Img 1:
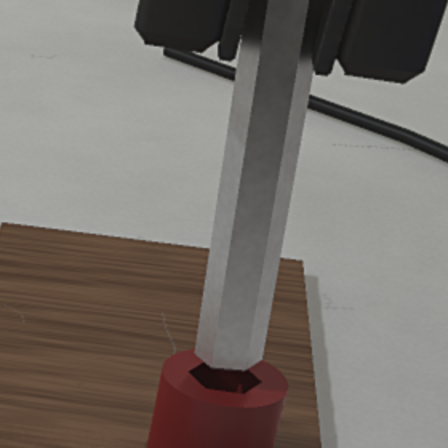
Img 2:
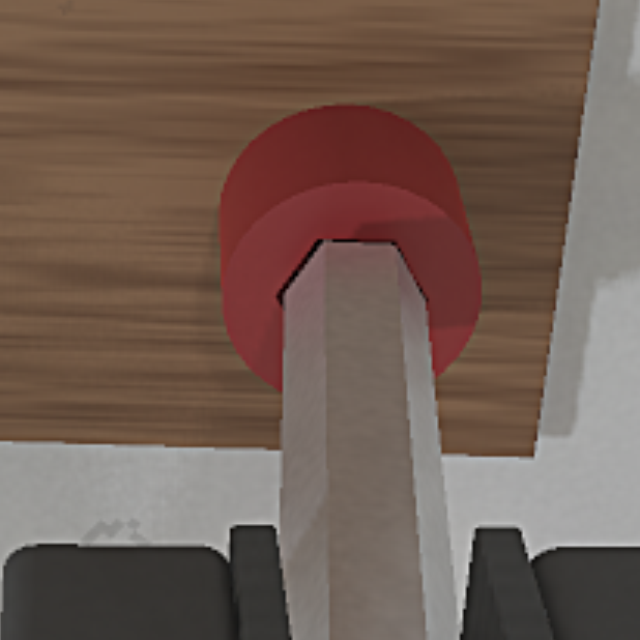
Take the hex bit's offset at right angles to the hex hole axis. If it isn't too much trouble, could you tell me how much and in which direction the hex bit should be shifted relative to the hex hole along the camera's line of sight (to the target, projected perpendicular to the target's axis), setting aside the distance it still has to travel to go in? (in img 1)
1 mm toward the camera
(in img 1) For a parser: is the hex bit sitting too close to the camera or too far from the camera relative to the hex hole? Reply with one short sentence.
It is too far from the camera.
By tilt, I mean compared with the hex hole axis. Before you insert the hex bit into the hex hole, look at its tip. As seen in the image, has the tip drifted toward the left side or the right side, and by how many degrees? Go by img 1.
The right side, 3 degrees
